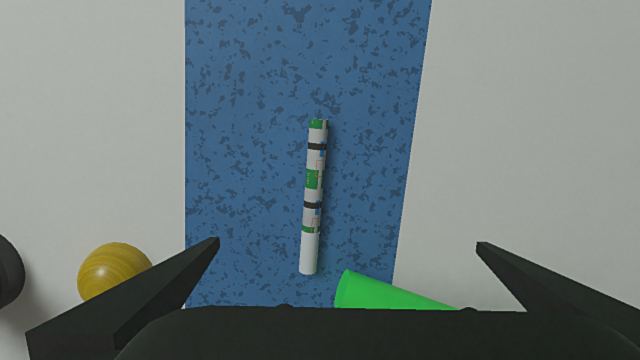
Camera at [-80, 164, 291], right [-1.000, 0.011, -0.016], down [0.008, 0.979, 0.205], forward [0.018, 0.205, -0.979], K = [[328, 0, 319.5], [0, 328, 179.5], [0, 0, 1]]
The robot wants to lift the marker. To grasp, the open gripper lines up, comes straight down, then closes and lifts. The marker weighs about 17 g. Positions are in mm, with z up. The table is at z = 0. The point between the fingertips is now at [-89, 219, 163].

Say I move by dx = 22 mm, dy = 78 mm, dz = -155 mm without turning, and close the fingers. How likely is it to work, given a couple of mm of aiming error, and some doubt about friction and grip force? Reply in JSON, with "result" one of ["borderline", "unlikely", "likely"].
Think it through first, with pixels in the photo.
Open fingertips: [254, 255] and [369, 257]
Their height above the table: 8 mm
Way in: clear.
The fingers overlap it by 8 mm from their tips.
Width at the pads: 15 mm
Once gripped, the pads press on it head-on.
Weight: about 17 g
Center of mass: [313, 198], 56 mm horizontally from the middle of where it's gripped
The pads can hold that.
Answer: {"result": "likely"}
